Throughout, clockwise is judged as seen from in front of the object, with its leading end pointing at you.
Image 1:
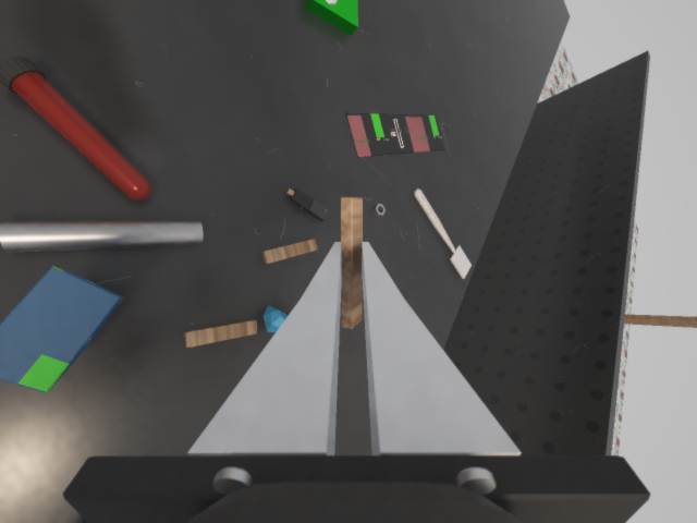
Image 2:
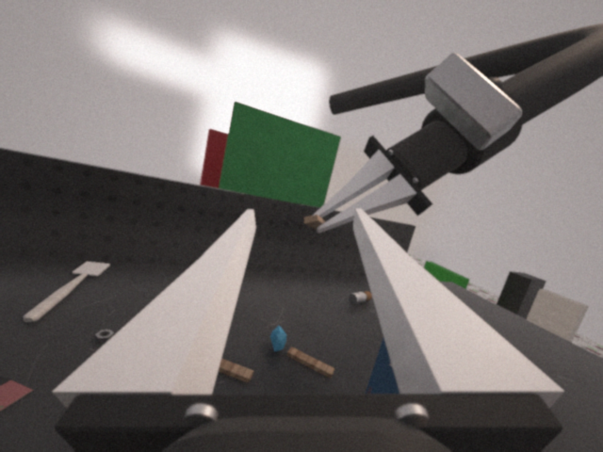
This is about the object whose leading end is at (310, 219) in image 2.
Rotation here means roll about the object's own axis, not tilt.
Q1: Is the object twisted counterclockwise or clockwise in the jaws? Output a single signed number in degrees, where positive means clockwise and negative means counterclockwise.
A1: 23
